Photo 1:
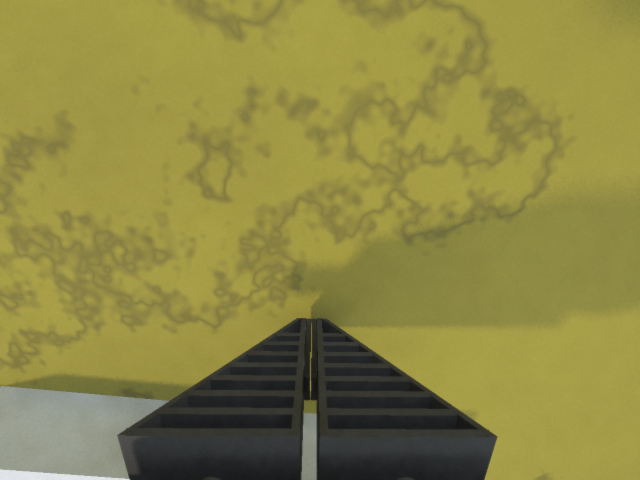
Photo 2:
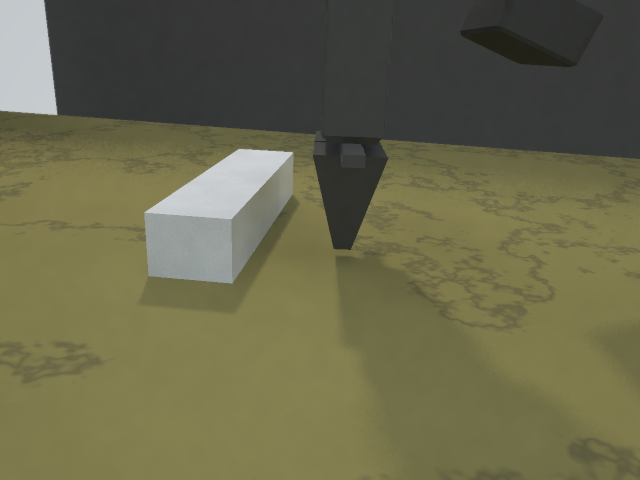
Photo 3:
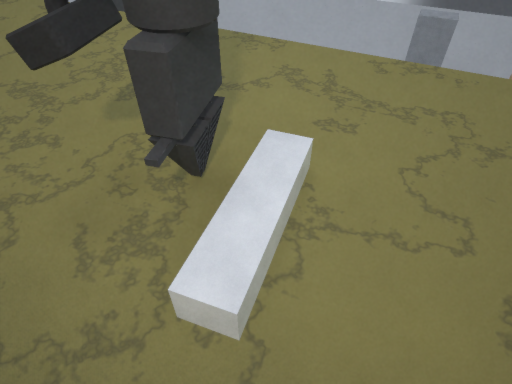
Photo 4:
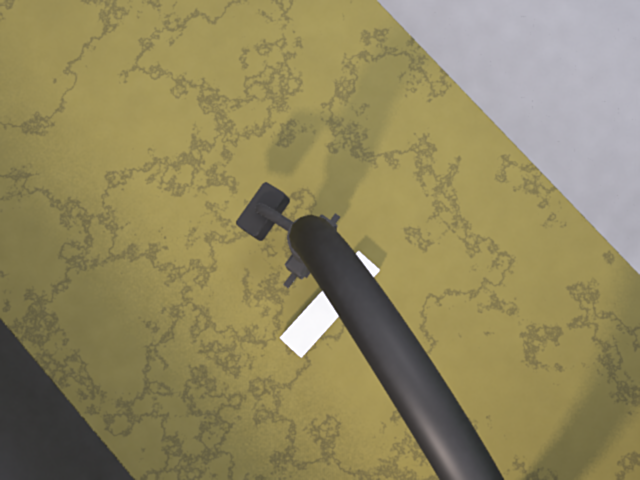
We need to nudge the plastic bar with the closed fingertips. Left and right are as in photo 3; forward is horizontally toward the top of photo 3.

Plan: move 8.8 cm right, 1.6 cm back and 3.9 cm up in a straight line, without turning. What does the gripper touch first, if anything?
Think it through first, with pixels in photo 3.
Path of the gripper's tip: [198, 172] to [308, 146]
Height above the table: 0.6 cm to 4.5 cm
After 4.3 cm, a finger hits the plastic bar at [247, 161].
Answer: The plastic bar
